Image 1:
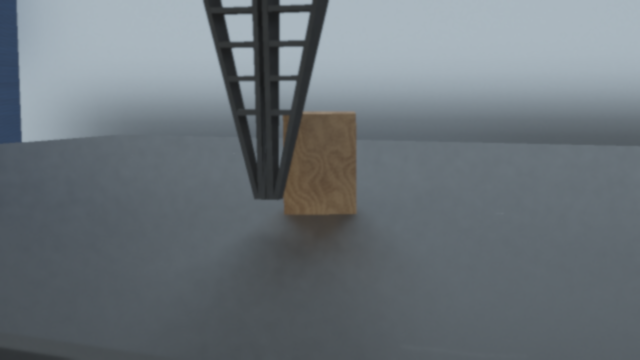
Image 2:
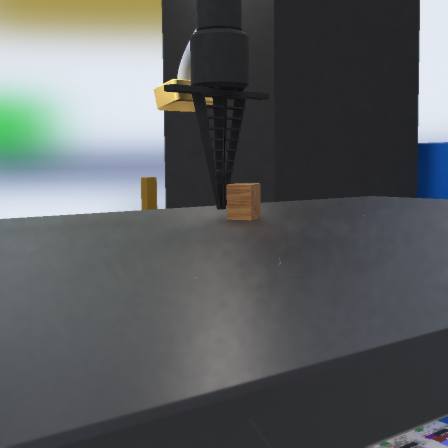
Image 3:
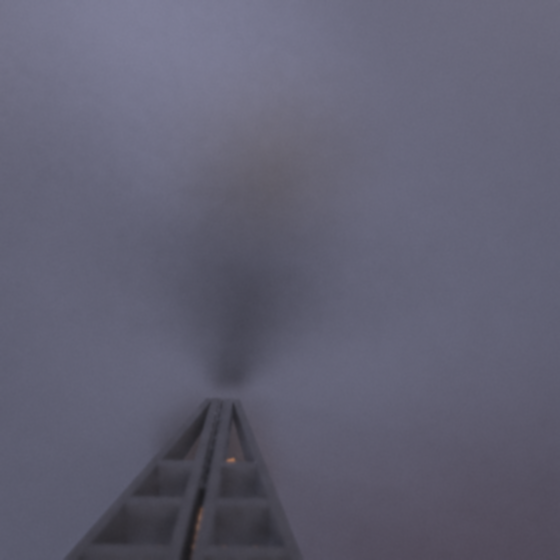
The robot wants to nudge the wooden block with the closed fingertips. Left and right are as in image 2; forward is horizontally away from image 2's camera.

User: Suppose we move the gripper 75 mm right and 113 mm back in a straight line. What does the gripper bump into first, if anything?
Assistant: The wooden block
